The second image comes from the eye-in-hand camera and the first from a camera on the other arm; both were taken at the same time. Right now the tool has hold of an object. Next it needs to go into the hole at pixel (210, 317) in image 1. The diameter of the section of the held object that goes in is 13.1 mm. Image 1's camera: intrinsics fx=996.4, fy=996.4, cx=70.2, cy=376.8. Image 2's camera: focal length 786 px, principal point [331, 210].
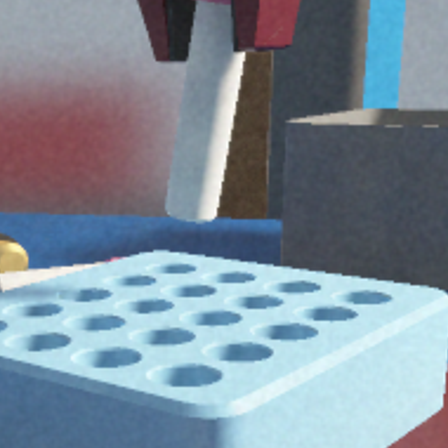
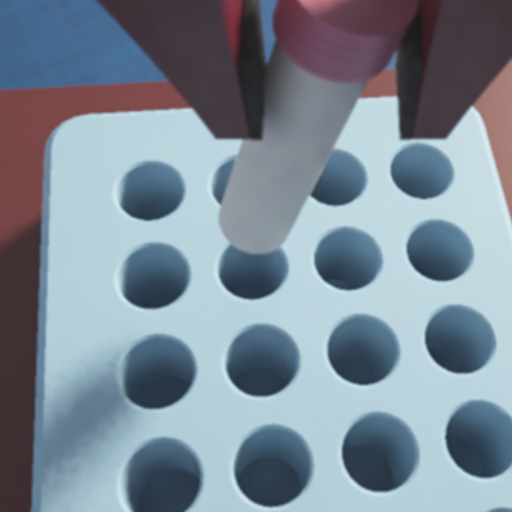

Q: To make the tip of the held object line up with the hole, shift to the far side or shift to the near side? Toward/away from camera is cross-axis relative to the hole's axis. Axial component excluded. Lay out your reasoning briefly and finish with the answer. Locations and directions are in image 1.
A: Image 1: tip at [189, 215], hole at [210, 317]
Image 2: tip at [254, 223], hole at [362, 349]
Let g be the gap along the axis, d the offset away from image 1's camera, and s the offset to the right in image 1
s ≈ -5.5 mm
In image 1 it looks 26.0 mm out along the axis: 0.97 g + 0.26 d = 26.0
In image 2 it looks -26.2 mm across the axis (right is positive): -0.9 d + 0.45 s = -26.2
Solving: g = 19.7 mm, d = 26.4 mm
So: near side
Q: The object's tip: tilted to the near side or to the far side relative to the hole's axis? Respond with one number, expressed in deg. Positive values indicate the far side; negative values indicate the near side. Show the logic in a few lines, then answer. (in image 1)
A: If it were straight, the object would be seen about 81° from end-on
It's seen about 74° from end-on
Its upper end leans 81 - 74 = 7° to the near side, so its tip points to the far side
So: 7
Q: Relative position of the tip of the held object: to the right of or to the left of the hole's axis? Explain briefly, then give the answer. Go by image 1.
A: Tip at [189, 215], hole at [210, 317]
Gap along the axis ≈ 19.8 mm
Pushed straight in, it lands at [188, 290]
Its miss has a component of 22.4 px left
Scale that way ≈ 4.05 px/mm
Offset = 22.4 / 4.05 = 5.5 mm
So: left
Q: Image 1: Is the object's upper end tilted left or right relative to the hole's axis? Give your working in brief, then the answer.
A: Tip at [189, 215]
50 mm back along its center line: [224, 8]
If it were straight, that would be at [193, 6]
The difference has a component of 30.7 px right
At about 4.27 px/mm, that's 30.7 / 4.27 = 7.2 mm
Its upper end leans asin(7.2 / 50) = 8° that way, so its tip points left
So: right
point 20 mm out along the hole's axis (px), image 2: [377, 311]
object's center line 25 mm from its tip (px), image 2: [285, 147]
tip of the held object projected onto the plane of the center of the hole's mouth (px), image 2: [253, 269]
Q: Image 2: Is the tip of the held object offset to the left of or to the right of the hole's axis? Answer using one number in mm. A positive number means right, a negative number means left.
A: -24.0
